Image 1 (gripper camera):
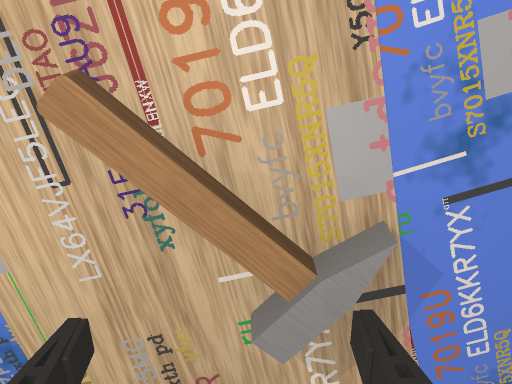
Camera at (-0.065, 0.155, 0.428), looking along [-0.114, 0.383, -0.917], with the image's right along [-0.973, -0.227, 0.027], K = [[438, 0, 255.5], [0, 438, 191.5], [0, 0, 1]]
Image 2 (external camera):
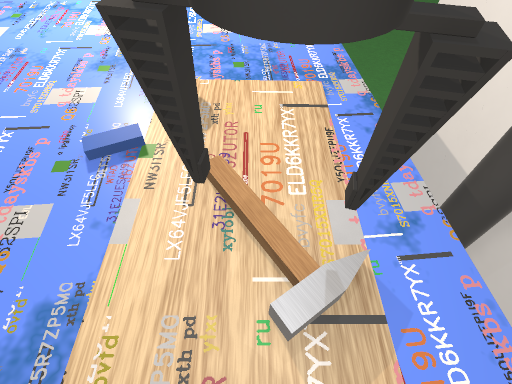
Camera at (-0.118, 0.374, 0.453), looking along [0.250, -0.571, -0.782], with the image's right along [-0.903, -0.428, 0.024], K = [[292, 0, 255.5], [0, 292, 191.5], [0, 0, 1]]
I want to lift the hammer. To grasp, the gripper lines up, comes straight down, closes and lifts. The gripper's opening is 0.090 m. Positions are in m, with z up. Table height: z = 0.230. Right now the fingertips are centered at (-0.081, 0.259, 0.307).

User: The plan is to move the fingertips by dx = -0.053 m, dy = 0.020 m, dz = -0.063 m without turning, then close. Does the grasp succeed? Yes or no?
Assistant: Yes
